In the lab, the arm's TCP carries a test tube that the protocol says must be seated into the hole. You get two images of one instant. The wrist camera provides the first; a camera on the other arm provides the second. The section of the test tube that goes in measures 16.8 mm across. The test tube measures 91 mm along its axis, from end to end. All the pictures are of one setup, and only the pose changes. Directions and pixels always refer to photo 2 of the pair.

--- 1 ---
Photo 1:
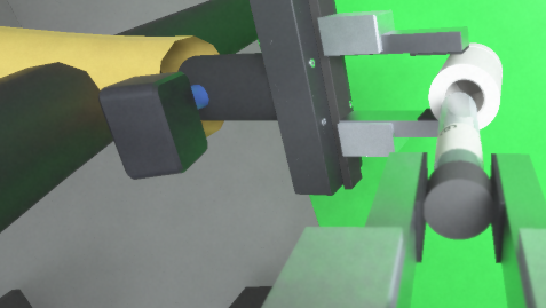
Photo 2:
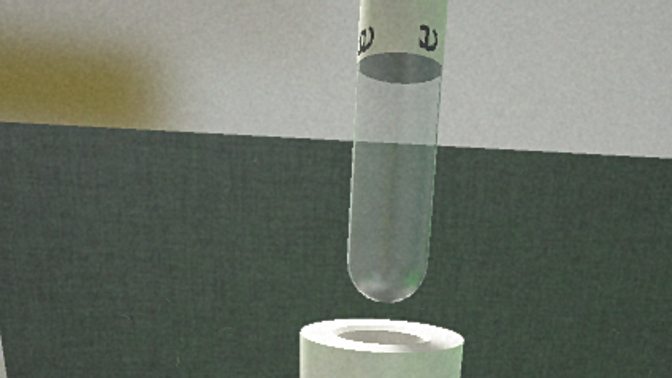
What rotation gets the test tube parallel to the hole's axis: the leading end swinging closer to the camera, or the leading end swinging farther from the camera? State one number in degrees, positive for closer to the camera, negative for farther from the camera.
-7
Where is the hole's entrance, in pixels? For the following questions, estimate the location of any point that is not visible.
(381, 333)
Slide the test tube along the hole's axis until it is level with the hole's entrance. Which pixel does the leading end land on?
(382, 335)

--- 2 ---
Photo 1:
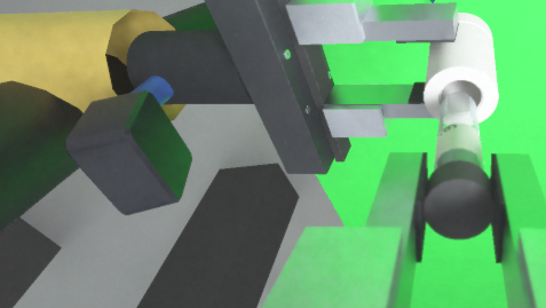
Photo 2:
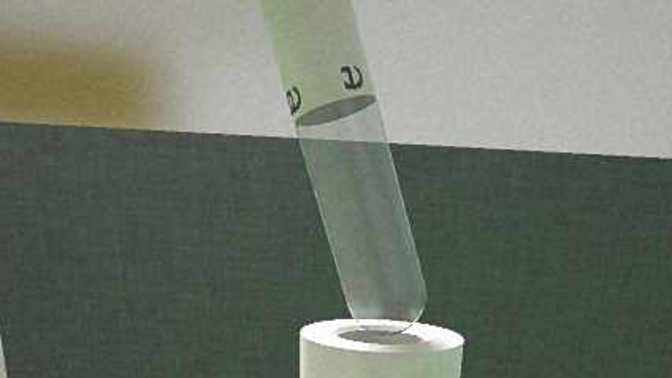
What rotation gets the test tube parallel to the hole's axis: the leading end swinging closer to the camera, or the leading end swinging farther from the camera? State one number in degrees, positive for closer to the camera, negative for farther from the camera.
-1
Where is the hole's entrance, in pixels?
(381, 333)
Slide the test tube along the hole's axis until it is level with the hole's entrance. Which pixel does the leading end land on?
(396, 336)

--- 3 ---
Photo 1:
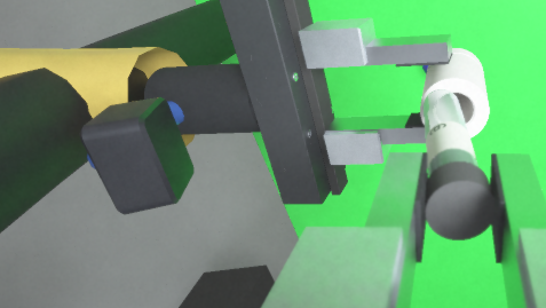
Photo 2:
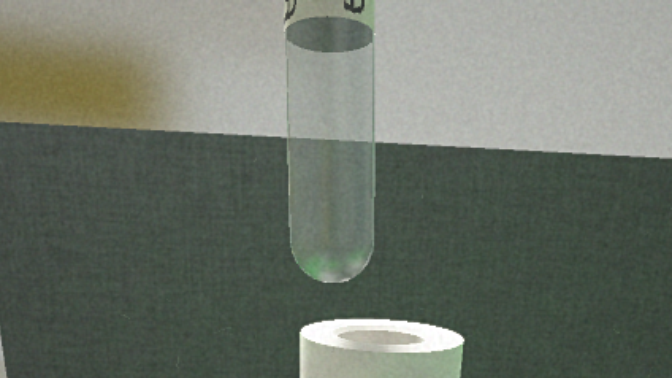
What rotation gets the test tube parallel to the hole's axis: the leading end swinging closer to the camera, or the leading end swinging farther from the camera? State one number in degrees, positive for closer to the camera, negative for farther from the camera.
-6
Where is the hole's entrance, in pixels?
(381, 333)
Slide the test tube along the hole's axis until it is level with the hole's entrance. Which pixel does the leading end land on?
(331, 336)

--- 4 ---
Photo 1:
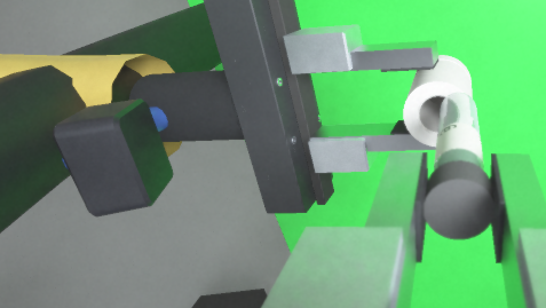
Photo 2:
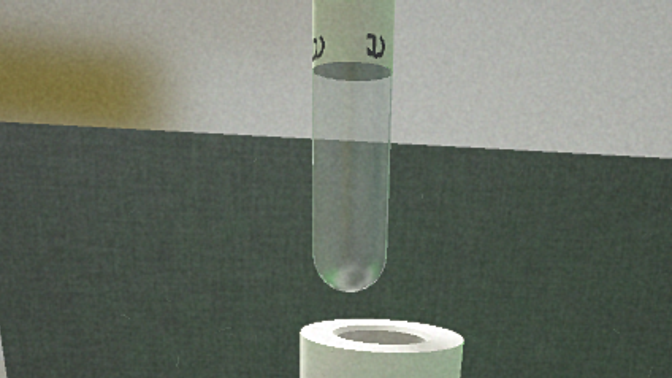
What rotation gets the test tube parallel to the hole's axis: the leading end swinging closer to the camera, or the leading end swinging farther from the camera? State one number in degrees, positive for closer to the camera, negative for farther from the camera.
-1
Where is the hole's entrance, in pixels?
(381, 333)
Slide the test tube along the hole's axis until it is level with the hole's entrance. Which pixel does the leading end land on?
(348, 323)
